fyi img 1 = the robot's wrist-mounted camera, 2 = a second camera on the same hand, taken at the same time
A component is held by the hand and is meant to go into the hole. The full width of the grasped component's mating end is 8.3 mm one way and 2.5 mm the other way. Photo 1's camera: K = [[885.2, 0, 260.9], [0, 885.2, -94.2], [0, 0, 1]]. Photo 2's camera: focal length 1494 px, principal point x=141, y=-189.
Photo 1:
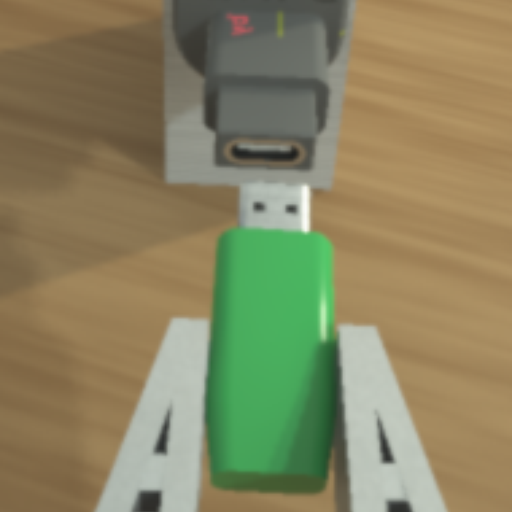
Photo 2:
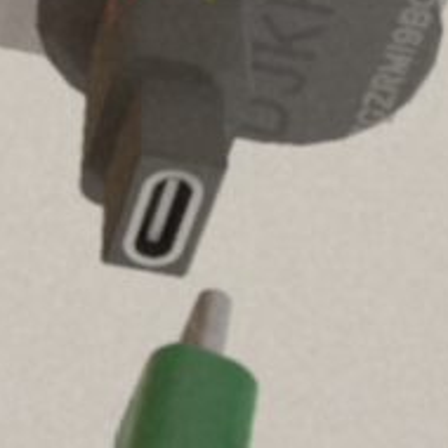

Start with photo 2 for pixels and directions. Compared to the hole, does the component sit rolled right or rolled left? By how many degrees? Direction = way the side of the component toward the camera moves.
Right, 2 degrees
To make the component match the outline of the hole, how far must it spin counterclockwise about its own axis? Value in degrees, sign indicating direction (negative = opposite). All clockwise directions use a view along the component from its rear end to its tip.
2
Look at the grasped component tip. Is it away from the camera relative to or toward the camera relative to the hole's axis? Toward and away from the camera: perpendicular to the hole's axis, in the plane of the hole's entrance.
Away
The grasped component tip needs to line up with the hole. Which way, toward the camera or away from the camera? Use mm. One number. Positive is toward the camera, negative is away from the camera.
1.9
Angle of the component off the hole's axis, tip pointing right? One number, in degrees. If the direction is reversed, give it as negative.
10
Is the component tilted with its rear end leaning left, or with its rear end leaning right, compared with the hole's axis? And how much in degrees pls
Left, 10 degrees
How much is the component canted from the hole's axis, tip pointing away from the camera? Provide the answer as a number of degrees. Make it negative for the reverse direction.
3
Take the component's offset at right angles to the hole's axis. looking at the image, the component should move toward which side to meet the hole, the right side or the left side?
the left side
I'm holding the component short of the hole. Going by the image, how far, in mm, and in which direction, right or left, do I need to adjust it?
2.8 mm, left
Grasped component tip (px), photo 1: x=275, y=186
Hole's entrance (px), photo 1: x=264, y=152
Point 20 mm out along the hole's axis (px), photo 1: x=262, y=295
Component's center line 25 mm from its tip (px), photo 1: x=269, y=425
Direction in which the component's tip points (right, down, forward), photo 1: [0.03, -0.68, 0.73]
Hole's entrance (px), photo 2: x=162, y=218
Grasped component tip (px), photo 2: x=203, y=325
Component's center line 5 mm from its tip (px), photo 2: x=191, y=382
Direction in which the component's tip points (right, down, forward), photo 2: [0.19, -0.48, 0.86]
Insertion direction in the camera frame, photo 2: [0.02, -0.53, 0.85]
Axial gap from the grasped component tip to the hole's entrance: 8.1 mm
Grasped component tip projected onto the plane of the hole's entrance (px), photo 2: x=201, y=236
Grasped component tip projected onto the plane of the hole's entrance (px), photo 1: x=275, y=134
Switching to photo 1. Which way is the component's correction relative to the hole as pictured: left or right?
Left
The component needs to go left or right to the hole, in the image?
Left
